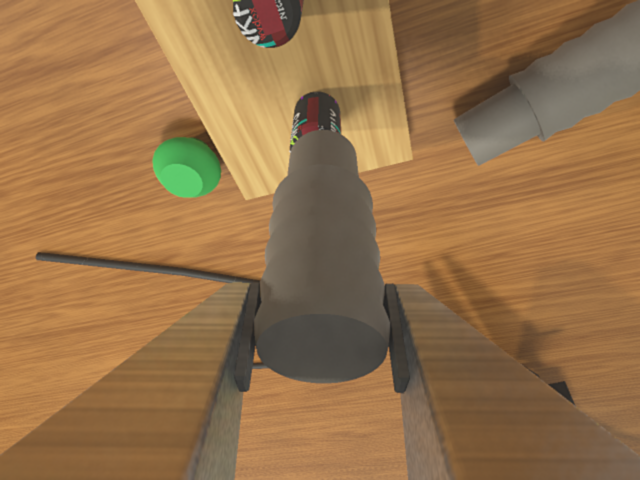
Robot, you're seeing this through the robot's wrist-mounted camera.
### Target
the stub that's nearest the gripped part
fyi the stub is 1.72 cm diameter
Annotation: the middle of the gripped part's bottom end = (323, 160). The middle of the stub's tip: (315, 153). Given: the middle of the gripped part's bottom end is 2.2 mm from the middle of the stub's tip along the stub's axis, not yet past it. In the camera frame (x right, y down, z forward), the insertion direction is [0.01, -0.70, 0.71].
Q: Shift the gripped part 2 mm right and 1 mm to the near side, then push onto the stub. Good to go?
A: Not yet. That move goes the wrong way. Move the gripped part 2 mm left and 1 mm to the near side. Then guide it straight on.

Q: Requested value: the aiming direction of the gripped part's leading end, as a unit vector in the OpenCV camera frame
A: [0.01, -0.70, 0.71]

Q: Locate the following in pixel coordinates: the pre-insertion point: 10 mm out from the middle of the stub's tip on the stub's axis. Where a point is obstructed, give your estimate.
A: (315, 171)

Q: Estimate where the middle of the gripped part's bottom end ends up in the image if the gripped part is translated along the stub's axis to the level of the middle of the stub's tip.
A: (323, 156)

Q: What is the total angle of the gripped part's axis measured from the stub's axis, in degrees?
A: 0 degrees
